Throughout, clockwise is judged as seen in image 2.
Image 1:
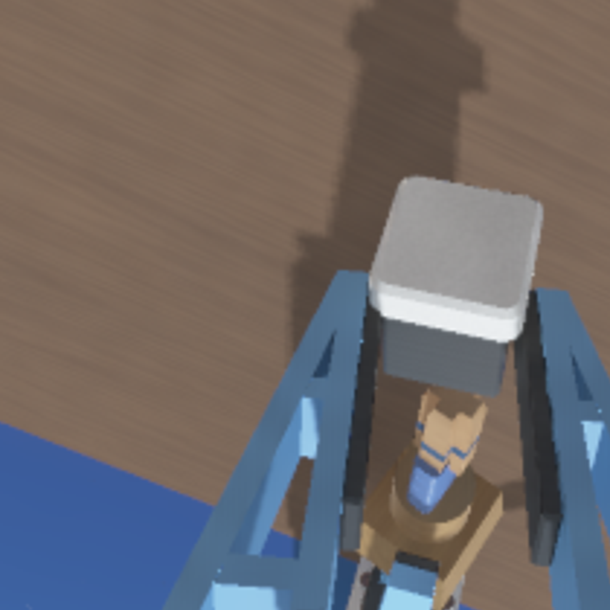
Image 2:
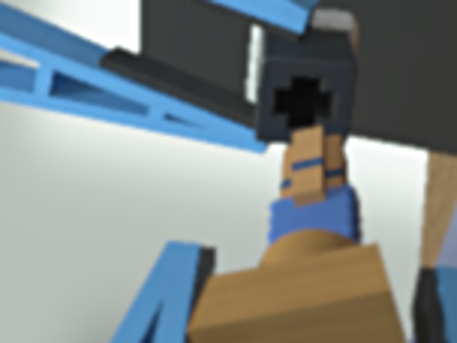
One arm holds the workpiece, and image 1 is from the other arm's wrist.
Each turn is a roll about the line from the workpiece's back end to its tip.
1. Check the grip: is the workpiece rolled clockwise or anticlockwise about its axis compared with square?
Anticlockwise

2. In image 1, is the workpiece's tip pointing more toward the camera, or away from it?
Toward
